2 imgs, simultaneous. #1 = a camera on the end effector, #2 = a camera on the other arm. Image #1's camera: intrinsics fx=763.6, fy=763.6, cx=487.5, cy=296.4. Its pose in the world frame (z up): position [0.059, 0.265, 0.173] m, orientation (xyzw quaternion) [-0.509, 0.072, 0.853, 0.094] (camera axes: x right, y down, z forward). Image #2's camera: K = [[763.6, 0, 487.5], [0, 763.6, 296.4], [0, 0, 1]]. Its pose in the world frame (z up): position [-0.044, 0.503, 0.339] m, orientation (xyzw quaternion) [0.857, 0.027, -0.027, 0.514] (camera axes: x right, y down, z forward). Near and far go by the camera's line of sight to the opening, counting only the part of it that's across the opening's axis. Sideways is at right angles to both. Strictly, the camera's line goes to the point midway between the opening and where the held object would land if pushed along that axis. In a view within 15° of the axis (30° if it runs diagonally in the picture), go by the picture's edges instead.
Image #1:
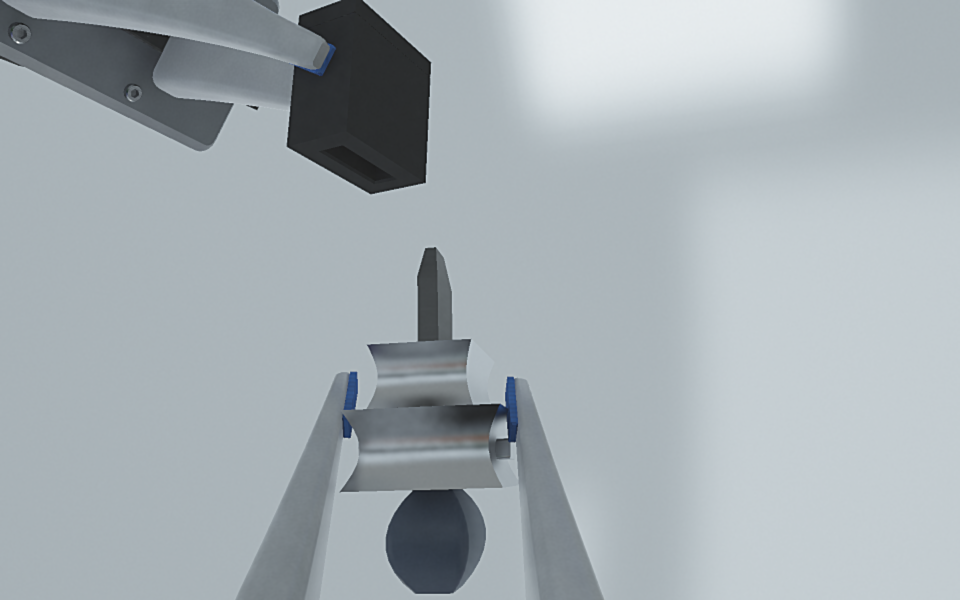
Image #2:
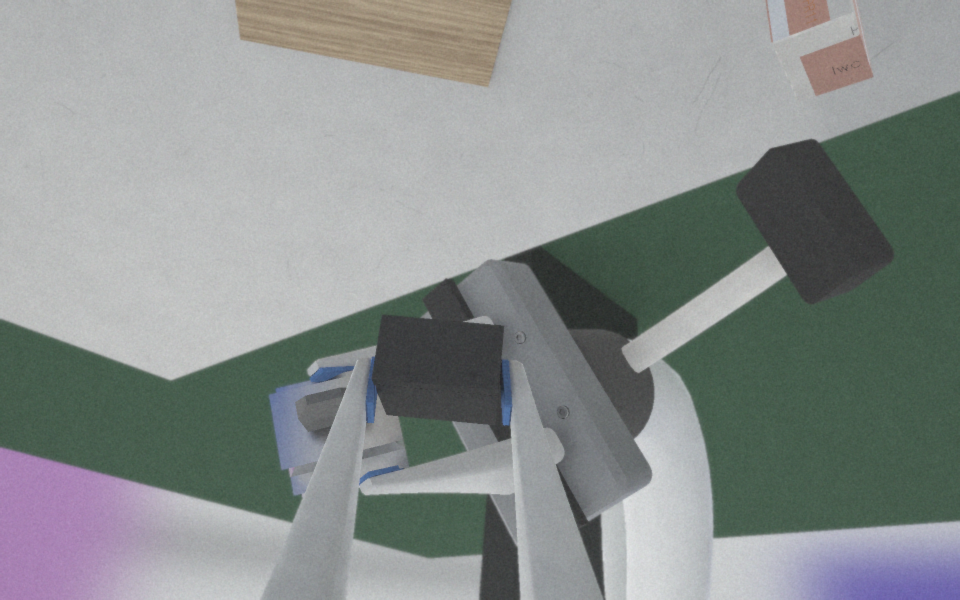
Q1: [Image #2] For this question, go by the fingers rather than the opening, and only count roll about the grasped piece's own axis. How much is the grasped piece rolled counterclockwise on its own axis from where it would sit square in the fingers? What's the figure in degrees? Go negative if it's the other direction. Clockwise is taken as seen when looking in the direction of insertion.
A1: 13

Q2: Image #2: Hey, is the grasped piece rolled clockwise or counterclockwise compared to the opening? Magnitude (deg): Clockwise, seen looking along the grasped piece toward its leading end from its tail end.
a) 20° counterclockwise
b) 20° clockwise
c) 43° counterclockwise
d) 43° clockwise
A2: b

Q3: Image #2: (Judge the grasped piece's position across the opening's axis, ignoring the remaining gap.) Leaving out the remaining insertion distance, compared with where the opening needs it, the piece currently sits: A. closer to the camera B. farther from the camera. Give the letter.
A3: B

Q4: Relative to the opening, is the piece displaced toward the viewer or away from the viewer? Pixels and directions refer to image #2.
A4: Away from the viewer

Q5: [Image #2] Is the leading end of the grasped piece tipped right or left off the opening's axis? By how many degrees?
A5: Right, 1°

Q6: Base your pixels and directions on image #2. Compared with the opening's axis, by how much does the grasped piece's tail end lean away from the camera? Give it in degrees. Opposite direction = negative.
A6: 3
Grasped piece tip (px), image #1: [434, 253]
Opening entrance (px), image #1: [359, 165]
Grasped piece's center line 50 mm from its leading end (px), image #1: [437, 466]
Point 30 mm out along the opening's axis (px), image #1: [349, 307]
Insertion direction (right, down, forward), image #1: [0.02, -0.97, 0.25]
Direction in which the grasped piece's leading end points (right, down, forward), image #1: [-0.03, -0.97, 0.23]
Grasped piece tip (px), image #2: [323, 396]
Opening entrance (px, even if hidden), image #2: [444, 391]
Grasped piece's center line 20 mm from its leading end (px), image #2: [333, 413]
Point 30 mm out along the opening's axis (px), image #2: [448, 421]
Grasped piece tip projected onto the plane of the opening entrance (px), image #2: [317, 385]
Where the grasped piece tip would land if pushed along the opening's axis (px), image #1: [436, 216]
